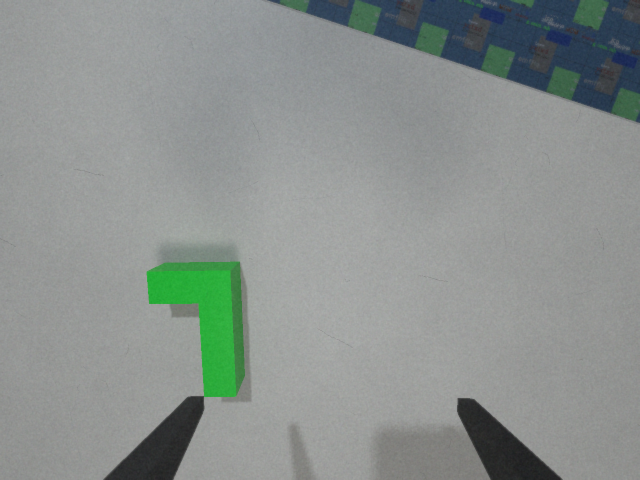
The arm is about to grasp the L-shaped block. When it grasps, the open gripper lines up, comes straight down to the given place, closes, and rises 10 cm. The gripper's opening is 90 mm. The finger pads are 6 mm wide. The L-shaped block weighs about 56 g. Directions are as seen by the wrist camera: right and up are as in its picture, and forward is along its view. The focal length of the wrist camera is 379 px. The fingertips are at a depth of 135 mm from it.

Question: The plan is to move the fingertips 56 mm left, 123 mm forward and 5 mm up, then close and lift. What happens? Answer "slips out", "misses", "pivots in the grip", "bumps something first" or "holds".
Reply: holds

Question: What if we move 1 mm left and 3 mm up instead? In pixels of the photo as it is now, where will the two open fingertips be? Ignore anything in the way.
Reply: (199, 394) and (453, 396)

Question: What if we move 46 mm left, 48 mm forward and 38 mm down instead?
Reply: (139, 439) and (326, 441)

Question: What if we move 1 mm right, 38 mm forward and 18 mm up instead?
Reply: (232, 328) and (430, 329)

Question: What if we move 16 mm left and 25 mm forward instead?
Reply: (184, 377) and (398, 378)

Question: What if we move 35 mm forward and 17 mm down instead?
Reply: (228, 405) and (428, 407)

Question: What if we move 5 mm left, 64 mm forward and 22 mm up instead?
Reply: (232, 309) and (404, 310)

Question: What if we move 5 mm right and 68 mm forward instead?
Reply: (251, 348) and (420, 349)
